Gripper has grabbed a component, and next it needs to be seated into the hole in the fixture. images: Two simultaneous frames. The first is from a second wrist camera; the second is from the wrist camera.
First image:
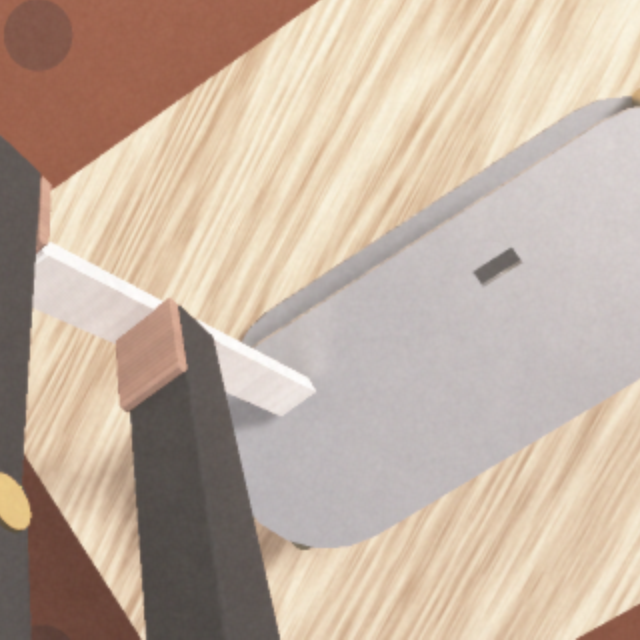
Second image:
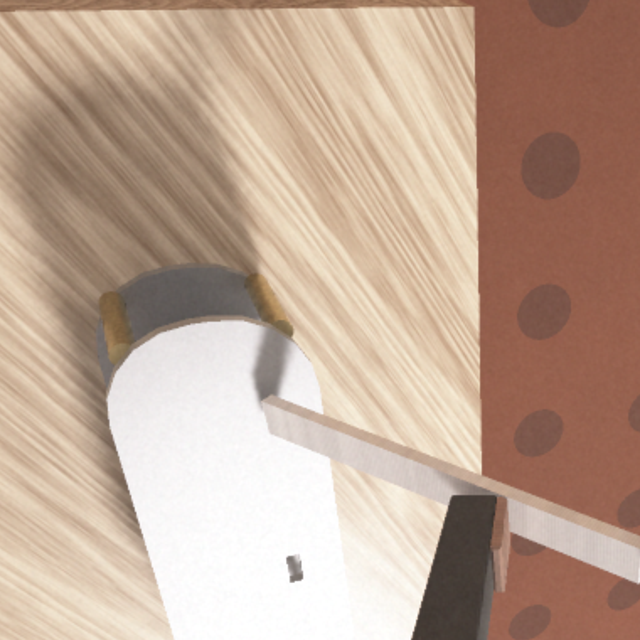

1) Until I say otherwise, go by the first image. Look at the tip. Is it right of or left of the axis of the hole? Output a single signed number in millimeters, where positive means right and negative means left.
-35.9

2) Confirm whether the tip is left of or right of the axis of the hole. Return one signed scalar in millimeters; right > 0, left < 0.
-35.9

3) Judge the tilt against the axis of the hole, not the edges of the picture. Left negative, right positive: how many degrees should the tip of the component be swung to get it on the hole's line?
-18°

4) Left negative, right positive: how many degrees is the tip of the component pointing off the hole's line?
18°

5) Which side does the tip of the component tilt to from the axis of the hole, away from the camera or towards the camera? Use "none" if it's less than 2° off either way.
Away

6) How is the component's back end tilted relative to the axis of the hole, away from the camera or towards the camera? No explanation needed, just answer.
Towards

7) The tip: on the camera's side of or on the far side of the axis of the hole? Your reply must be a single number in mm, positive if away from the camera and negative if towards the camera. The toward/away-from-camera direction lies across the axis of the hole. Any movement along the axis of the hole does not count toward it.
24.4

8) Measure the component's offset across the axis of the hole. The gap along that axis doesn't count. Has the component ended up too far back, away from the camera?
Yes

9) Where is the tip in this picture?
[295, 397]

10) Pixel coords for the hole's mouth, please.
[497, 267]

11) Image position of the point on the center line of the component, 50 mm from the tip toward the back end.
[161, 333]

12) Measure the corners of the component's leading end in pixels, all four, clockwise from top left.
[274, 403], [308, 378], [316, 392], [282, 416]

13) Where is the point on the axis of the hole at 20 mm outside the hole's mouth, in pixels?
[509, 293]

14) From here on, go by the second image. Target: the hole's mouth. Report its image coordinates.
[295, 568]

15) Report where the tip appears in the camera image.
[269, 413]

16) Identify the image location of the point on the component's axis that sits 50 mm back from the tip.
[471, 493]

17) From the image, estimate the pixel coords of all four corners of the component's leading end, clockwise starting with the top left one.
[260, 400], [270, 394], [278, 426], [267, 433]

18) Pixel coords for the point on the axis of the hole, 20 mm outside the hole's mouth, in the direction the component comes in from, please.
[316, 623]

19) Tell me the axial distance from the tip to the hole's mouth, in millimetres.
2.3 mm

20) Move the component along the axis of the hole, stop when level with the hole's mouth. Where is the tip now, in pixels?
[266, 408]

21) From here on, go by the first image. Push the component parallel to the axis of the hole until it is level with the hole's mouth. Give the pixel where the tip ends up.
[296, 393]

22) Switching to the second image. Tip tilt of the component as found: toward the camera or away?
As found, the tip is tilted 6° toward the camera.

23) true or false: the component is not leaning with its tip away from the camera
true
